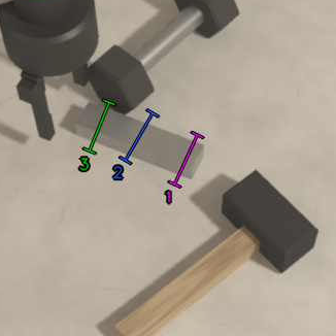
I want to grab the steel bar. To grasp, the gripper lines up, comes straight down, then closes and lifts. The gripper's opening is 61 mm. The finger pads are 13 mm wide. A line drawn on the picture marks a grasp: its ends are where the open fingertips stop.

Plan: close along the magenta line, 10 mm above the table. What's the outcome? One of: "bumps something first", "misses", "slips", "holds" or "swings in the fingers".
swings in the fingers
